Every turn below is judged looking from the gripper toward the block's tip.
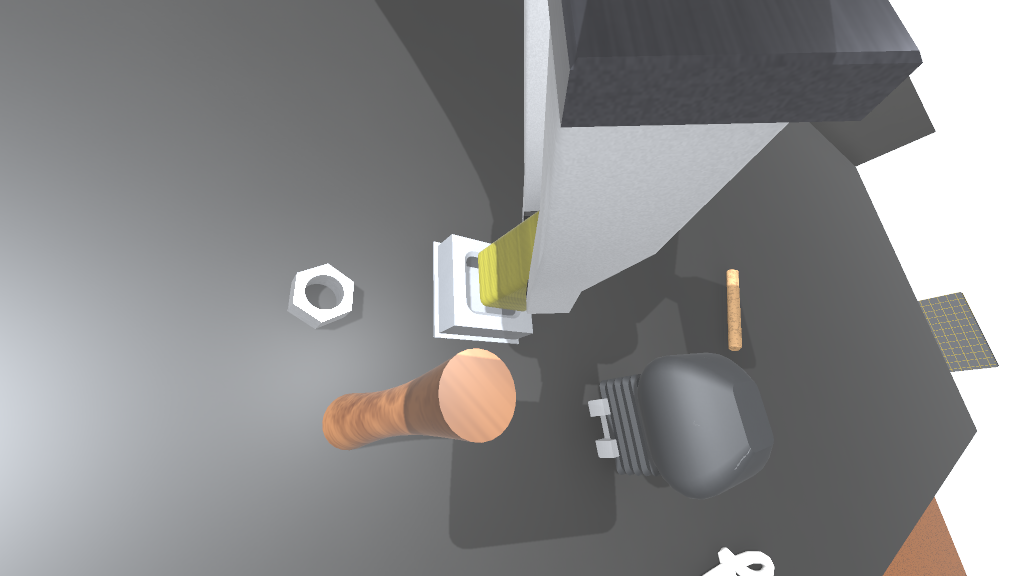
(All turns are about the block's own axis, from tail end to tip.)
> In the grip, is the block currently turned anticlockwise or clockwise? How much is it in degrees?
anticlockwise, 4°

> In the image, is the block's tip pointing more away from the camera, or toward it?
away

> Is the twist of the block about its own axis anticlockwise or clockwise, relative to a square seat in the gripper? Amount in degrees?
anticlockwise, 4°
